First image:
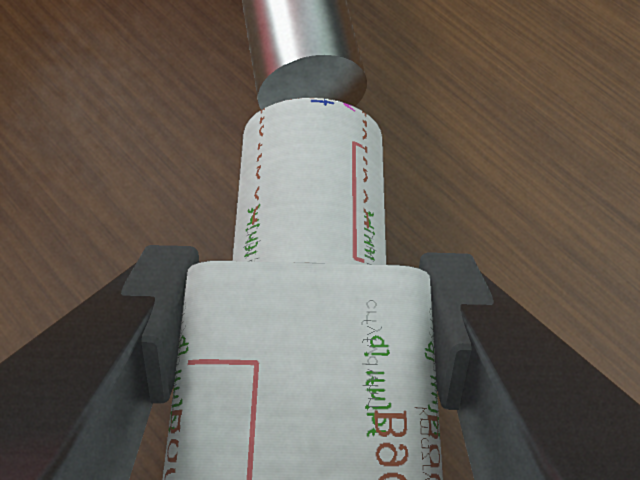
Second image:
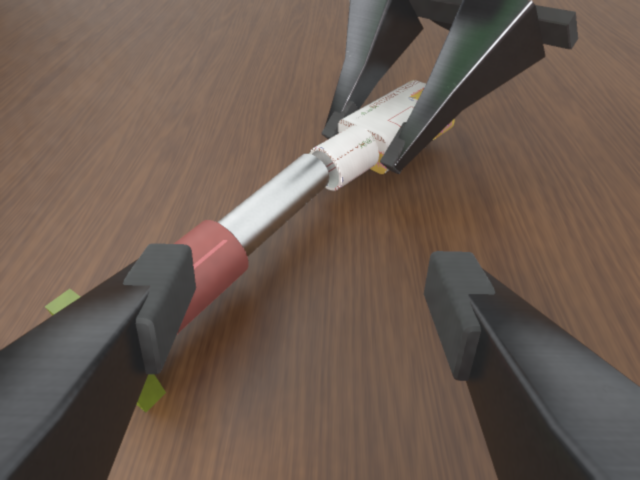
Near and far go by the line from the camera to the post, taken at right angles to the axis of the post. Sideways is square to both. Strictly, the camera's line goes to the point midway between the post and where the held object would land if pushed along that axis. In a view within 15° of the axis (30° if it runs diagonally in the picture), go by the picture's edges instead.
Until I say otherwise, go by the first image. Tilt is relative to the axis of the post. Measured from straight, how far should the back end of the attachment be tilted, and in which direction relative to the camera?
2°, away from the camera

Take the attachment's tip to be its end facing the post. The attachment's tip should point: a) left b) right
a

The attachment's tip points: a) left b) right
b

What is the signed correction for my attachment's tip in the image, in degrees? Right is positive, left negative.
-11°

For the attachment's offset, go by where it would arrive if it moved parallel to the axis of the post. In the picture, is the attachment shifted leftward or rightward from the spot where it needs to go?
It's shifted leftward.

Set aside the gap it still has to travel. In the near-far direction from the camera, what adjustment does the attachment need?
Move it nearer the camera.

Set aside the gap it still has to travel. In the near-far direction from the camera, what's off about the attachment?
It's too far from the camera.
